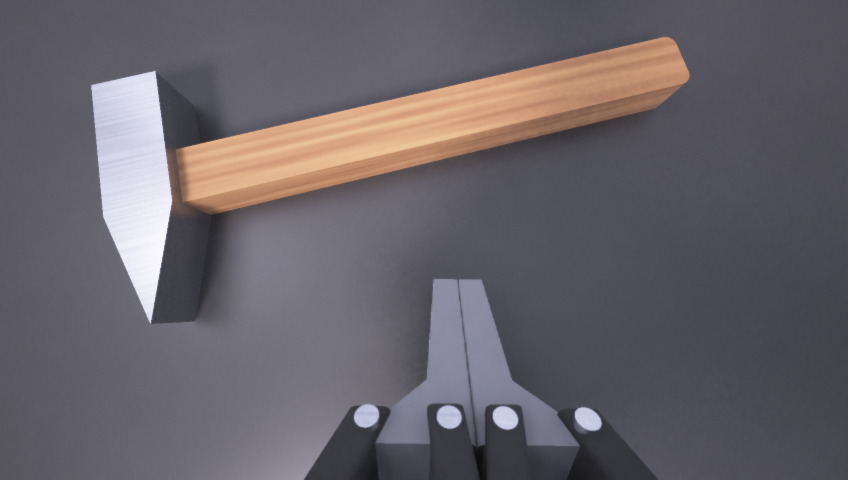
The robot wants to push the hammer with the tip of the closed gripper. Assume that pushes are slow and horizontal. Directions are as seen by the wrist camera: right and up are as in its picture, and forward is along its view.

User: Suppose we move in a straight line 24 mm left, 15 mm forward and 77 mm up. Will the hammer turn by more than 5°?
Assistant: Yes.

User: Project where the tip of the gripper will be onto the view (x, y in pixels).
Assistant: (384, 73)

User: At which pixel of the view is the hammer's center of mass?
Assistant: (194, 173)

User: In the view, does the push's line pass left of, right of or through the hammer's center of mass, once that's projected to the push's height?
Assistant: Right of it

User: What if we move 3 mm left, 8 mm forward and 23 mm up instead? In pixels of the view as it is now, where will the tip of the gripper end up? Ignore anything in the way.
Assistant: (444, 226)

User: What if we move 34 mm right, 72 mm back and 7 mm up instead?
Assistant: (828, 344)
